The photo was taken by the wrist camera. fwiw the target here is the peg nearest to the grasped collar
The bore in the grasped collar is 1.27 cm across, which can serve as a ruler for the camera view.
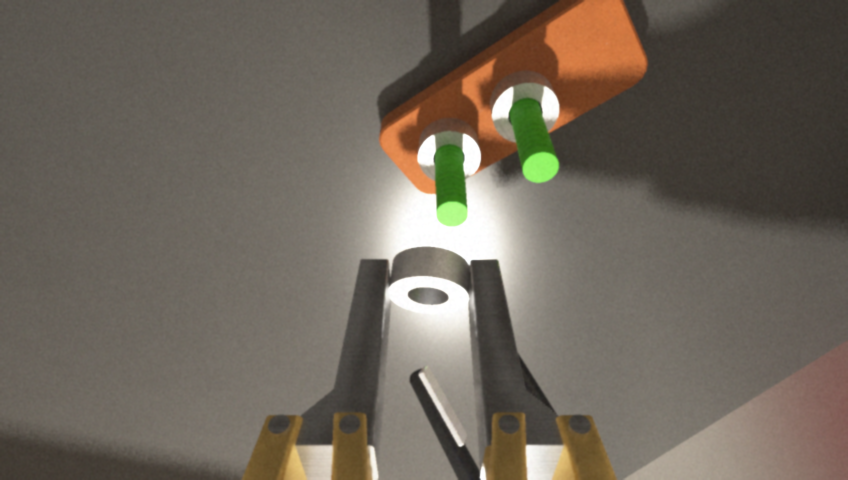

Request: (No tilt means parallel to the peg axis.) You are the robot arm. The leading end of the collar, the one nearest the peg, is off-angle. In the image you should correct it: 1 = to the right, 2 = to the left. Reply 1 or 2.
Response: 2

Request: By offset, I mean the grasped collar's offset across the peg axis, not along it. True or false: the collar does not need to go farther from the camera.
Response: True

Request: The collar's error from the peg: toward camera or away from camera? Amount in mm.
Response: Away from camera, 2 mm.

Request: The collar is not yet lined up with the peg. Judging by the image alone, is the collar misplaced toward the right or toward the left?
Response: Toward the left

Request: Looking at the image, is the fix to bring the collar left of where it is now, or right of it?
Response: The fix is to bring it right.

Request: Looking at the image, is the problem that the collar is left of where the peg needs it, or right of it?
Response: It's left of it.

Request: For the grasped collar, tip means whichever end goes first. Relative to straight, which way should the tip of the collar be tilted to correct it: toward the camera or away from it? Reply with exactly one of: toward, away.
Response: away

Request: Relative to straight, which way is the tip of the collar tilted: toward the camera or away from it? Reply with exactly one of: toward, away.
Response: toward
